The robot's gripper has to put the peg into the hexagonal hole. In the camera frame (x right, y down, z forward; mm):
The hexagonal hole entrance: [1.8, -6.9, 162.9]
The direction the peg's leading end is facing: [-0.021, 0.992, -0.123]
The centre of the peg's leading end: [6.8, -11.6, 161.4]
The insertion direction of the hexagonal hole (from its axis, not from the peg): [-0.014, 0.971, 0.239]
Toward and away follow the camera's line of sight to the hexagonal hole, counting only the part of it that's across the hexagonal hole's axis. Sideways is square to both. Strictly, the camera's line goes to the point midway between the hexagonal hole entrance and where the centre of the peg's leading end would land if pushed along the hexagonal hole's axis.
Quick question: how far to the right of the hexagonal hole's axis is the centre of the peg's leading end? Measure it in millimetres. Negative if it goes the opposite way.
4.9
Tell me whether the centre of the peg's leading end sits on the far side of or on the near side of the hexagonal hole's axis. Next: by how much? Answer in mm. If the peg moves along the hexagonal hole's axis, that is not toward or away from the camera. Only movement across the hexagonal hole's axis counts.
near side, 0.3 mm
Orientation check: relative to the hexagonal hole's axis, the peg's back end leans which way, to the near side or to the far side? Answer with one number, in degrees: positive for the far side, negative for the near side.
21
